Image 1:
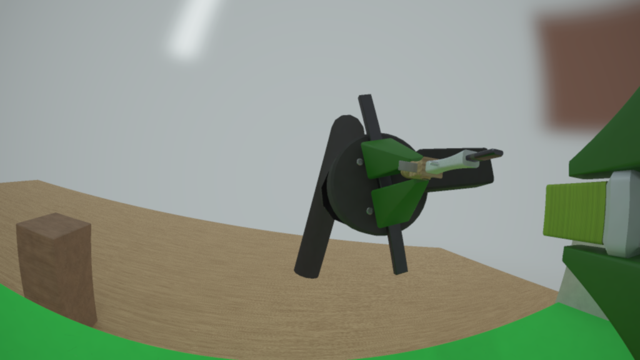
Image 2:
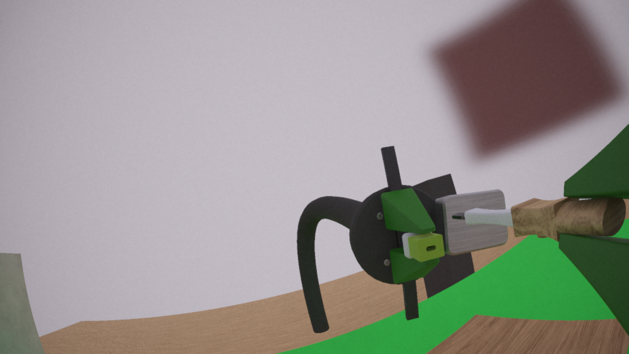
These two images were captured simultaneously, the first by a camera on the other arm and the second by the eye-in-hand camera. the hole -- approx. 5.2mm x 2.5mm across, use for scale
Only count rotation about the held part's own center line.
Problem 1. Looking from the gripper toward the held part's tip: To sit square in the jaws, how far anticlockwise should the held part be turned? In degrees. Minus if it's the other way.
-18

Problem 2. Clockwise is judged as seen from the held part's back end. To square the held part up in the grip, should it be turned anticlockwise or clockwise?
Clockwise

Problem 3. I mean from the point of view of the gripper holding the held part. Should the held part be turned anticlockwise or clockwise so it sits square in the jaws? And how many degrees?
Clockwise, 18 degrees

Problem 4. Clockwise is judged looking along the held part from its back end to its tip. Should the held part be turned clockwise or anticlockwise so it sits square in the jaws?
Clockwise

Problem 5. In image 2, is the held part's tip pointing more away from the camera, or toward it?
Away
